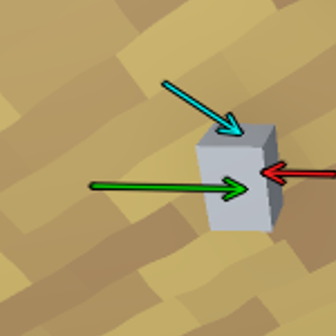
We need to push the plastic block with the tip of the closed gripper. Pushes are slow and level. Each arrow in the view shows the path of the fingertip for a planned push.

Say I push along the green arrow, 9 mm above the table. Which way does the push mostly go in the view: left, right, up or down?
right

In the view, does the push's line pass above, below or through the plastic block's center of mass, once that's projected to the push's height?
Below it

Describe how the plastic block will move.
It slides, and turns counterclockwise by about 35° (seen from above).
